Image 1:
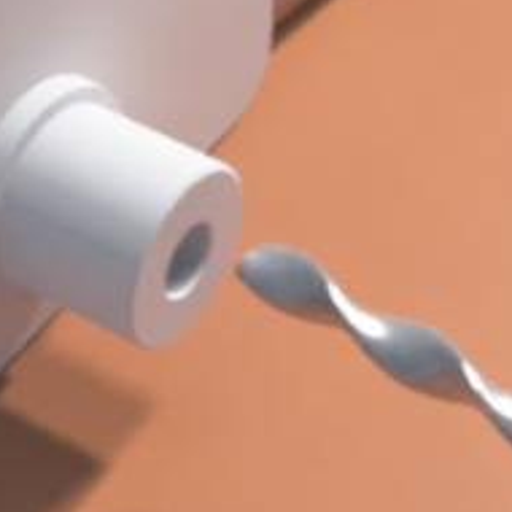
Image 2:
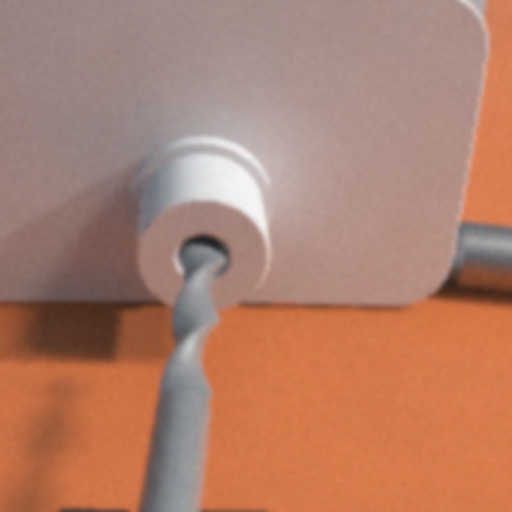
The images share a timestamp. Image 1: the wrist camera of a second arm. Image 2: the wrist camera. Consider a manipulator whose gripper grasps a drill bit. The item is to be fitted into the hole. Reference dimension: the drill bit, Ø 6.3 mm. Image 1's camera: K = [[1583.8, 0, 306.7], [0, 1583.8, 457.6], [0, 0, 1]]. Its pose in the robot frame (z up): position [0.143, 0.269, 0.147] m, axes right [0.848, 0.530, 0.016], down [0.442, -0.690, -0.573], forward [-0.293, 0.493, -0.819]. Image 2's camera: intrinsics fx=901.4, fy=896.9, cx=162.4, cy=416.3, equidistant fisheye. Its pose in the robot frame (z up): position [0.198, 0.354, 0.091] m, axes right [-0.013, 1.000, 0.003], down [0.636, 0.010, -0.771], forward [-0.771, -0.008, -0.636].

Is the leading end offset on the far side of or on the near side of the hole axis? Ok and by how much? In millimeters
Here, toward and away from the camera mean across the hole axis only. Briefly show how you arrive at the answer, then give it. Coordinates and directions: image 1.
Image 1: leading end at (252, 259), hole at (189, 260)
Image 2: leading end at (204, 255), hole at (203, 258)
Let g be the gap along the axis, d the offset away from image 1's camera, and s the offset downward in image 1
s ≈ -2.9 mm
In image 1 it looks 5.7 mm out along the axis: 0.91 g + 0.41 d = 5.7
In image 2 it looks 0.2 mm across the axis (right is positive): 0.53 d - 0.85 s = 0.2
Solving: g = 8.2 mm, d = -4.3 mm
So: 4.3 mm to the near side
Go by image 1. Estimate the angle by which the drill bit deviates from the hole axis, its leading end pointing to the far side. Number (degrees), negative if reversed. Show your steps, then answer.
If it were straight, the drill bit would be seen about 68° from end-on
It's seen about 65° from end-on
Its rear end leans 68 - 65 = 3° to the near side, so its leading end points to the far side
So: 3
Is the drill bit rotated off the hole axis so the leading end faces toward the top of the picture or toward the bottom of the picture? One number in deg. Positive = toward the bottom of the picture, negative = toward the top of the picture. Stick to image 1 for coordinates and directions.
-4
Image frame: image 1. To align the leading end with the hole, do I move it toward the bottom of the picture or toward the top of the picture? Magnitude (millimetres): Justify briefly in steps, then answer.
Leading end at (252, 259), hole at (189, 260)
Gap along the axis ≈ 8.1 mm
Pushed straight in, it lands at (186, 227)
Its miss has a component of 28.0 px toward the top of the picture
Scale that way ≈ 9.67 px/mm
Offset = 28.0 / 9.67 = 2.9 mm
So: 2.9 mm down
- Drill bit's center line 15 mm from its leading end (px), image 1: (372, 330)
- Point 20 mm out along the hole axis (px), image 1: (352, 340)
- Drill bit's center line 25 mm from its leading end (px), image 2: (191, 353)
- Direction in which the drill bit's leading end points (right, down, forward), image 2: [0.11, -0.63, 0.77]
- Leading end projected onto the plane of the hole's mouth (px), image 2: (203, 229)
